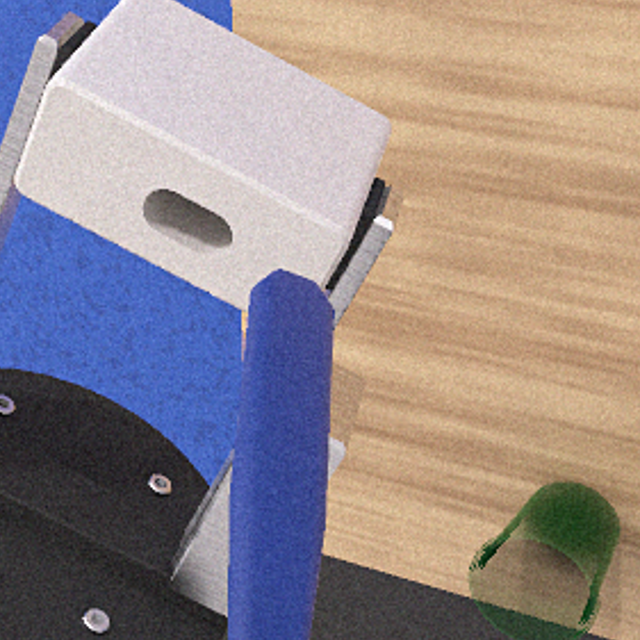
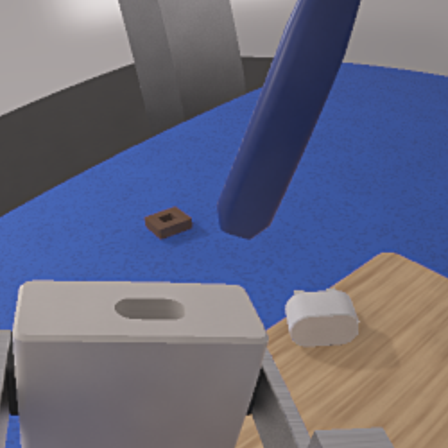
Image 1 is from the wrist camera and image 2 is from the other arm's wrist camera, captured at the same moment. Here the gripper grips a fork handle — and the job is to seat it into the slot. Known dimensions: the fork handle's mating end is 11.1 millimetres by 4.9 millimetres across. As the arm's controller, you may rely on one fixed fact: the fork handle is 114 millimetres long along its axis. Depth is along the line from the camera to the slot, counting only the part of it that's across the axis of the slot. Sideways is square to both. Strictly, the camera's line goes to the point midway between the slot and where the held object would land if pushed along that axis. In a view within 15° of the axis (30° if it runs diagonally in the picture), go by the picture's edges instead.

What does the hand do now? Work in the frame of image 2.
Tilt the fork handle's rear end 14° left, pivoting on its leading end. Shift the fork handle 13.3 mm left and 11.5 mm closer to the camera. Then guide it straight in.
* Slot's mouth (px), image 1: [187, 223]
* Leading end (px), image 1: [293, 283]
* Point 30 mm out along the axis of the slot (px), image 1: [118, 342]
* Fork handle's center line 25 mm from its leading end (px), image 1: [283, 425]
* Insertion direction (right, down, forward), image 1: [0.24, -0.63, 0.74]
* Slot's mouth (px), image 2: [150, 308]
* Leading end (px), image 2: [235, 232]
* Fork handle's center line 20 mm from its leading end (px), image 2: [277, 136]
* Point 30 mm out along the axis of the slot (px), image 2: [166, 145]
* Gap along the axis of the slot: 12.3 mm
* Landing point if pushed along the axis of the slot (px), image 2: [225, 289]
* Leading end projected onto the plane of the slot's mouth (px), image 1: [313, 236]
